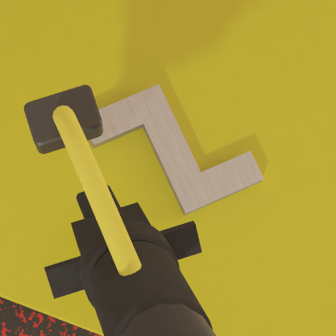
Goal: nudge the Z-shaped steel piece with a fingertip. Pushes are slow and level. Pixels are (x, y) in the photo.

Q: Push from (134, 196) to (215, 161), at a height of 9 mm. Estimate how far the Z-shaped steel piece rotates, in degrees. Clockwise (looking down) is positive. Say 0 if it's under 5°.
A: -40
